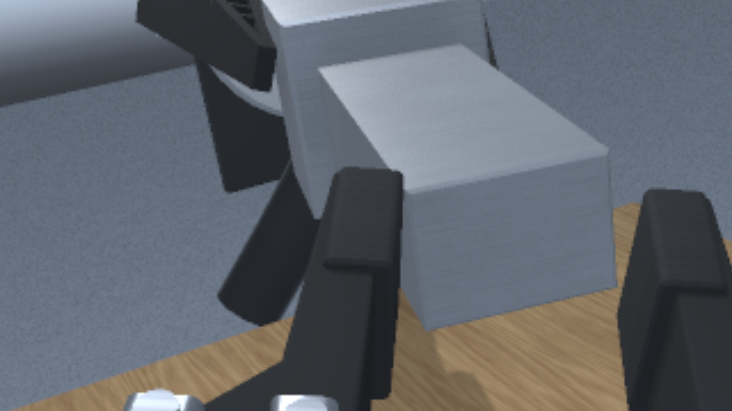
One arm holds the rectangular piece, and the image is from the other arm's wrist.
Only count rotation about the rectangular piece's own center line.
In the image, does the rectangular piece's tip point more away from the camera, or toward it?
toward

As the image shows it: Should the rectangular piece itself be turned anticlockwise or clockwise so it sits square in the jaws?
clockwise
